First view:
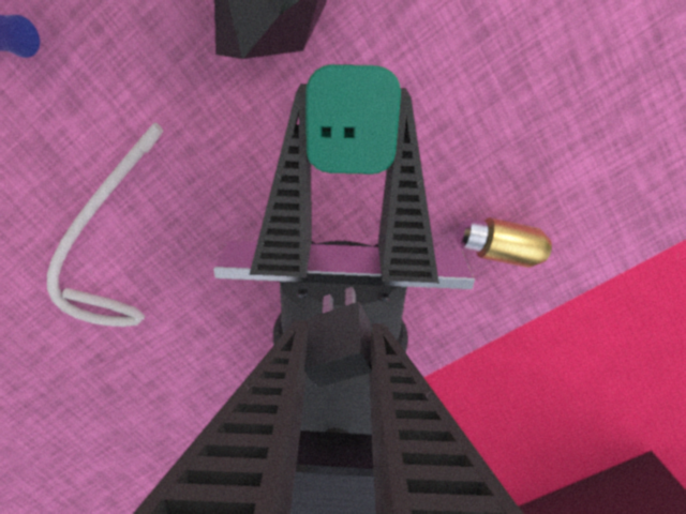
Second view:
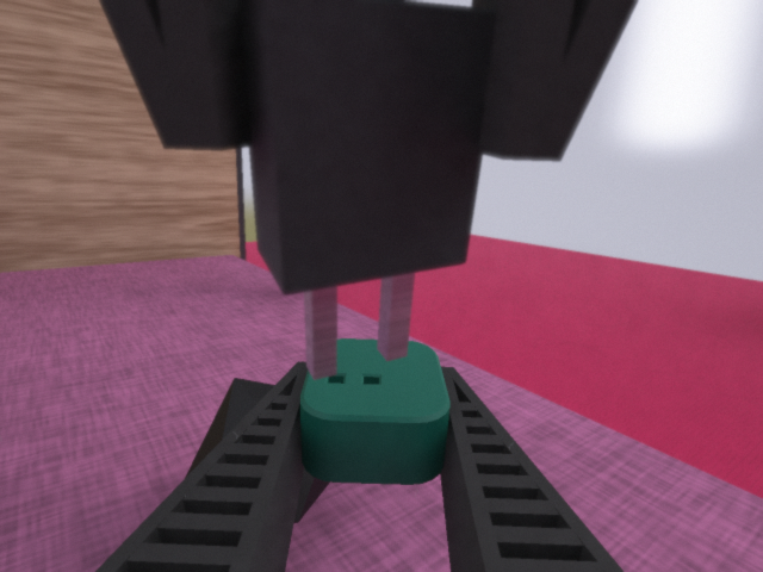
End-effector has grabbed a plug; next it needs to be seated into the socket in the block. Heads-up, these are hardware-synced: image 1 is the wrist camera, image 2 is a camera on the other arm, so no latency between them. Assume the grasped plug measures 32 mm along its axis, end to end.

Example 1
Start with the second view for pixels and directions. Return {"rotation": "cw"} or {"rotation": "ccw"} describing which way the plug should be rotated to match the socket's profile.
{"rotation": "cw"}
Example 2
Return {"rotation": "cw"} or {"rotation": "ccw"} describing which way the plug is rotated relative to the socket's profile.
{"rotation": "ccw"}
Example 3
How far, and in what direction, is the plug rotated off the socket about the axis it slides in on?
26 degrees counterclockwise
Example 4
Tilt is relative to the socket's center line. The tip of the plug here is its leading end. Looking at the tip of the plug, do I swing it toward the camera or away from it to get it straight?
Toward
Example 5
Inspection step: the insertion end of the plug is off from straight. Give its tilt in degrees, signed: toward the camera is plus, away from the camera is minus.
-9°
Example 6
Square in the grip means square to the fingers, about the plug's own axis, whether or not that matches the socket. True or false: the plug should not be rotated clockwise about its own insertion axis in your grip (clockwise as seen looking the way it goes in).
False
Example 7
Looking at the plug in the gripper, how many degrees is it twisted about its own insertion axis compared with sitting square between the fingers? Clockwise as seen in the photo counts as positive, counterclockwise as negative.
-26°
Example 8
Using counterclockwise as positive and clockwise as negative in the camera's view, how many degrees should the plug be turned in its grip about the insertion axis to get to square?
-26°
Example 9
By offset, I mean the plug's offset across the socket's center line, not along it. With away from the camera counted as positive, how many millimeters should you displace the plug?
47.1 mm
